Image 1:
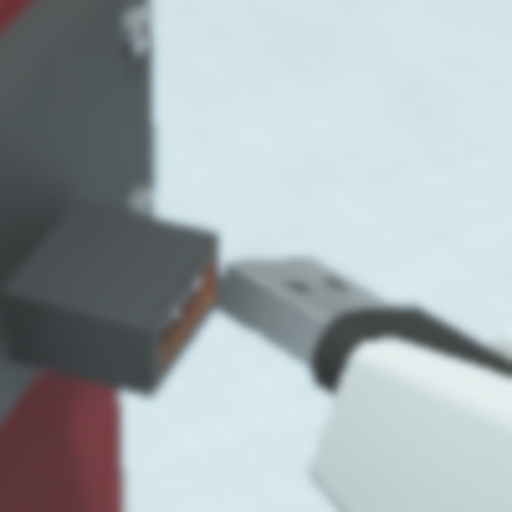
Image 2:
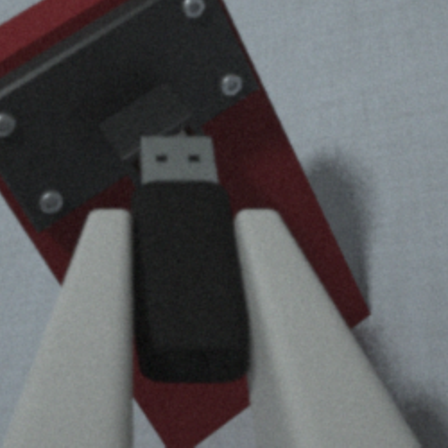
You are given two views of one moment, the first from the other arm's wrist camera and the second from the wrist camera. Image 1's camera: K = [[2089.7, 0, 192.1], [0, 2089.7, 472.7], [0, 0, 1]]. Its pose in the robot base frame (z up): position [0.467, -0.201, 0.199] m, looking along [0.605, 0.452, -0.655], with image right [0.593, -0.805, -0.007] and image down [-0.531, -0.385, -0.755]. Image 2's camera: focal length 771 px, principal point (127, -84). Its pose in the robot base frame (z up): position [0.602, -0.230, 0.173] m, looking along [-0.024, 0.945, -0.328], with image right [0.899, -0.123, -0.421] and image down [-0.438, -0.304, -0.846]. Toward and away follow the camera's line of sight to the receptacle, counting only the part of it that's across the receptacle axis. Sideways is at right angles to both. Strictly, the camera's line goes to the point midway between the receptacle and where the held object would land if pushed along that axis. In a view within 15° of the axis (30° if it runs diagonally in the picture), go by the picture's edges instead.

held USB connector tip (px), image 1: (260, 280)
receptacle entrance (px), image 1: (188, 315)
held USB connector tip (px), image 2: (175, 146)
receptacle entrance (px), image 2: (166, 153)
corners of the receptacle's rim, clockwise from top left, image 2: (132, 162), (189, 124), (200, 144), (143, 181)
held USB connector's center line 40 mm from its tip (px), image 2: (194, 360)
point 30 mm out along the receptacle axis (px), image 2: (242, 252)
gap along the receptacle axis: 6 mm
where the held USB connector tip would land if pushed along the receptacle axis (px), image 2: (162, 129)
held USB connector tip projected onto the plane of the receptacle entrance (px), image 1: (193, 264)

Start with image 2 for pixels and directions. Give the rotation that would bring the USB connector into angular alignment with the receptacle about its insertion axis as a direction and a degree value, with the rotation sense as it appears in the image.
anticlockwise 25 deg

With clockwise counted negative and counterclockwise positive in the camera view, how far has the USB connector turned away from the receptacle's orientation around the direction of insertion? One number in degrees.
-25°

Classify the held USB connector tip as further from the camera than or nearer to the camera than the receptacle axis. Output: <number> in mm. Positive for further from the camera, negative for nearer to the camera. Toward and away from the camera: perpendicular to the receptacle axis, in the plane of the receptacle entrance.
-4

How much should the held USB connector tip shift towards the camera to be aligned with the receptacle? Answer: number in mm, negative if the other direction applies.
-4

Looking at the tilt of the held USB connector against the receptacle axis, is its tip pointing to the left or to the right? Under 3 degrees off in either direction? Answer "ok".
right

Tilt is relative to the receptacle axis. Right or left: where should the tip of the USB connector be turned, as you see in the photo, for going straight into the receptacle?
left
